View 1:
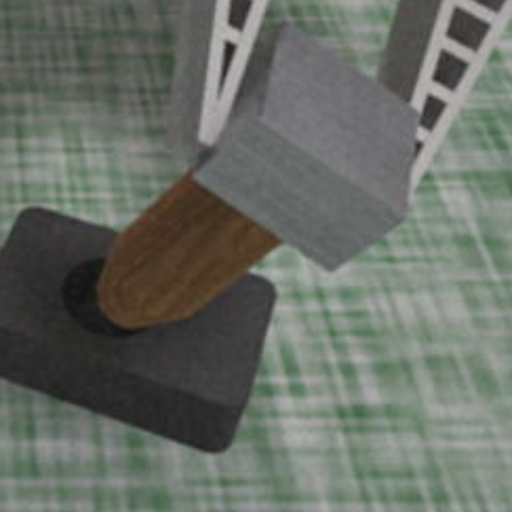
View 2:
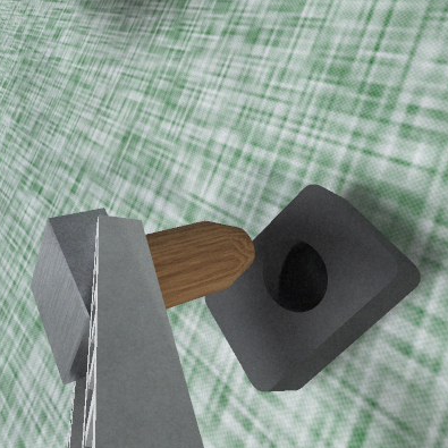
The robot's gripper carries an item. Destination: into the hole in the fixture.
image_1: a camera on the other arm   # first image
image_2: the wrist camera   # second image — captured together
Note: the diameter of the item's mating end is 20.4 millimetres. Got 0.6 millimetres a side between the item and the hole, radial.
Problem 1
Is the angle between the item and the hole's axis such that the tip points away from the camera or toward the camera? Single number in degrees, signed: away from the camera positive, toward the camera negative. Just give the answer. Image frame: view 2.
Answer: -12
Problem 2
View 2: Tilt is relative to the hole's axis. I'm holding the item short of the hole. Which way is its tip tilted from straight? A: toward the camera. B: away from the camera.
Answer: A
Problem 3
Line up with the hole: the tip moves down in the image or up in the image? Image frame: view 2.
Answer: down
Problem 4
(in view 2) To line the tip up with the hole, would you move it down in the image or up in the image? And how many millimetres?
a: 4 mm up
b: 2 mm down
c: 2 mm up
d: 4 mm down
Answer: d
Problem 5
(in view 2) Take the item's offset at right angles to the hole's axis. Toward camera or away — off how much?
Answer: 11 mm away from the camera.
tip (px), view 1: (122, 301)
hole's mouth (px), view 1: (111, 296)
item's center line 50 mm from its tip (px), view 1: (284, 164)
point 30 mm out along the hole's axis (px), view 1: (129, 205)
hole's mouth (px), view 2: (293, 274)
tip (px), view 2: (240, 246)
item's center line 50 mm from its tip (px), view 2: (105, 284)
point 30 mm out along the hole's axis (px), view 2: (242, 260)
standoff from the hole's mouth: 14 mm
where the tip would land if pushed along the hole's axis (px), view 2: (263, 253)
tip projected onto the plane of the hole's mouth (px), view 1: (113, 342)
